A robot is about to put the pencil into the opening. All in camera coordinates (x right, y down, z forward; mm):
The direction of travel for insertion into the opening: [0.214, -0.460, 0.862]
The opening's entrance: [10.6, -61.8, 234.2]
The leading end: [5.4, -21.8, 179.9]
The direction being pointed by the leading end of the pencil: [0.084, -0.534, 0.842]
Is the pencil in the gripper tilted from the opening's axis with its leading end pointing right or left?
left
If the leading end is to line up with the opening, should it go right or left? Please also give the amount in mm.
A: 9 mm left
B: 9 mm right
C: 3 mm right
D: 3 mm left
A
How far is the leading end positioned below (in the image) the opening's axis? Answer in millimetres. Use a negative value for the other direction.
10
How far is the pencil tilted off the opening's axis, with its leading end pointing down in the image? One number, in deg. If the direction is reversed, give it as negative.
-4
